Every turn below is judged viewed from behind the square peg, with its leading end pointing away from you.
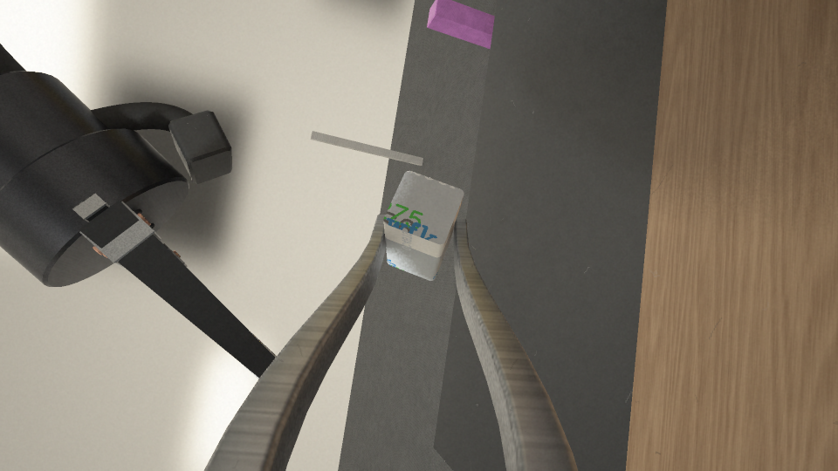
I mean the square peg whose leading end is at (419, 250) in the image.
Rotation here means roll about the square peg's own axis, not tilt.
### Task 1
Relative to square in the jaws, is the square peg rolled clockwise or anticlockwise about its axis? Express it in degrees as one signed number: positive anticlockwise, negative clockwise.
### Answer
-18
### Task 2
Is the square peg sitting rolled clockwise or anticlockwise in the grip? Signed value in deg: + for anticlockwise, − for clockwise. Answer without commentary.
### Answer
-18
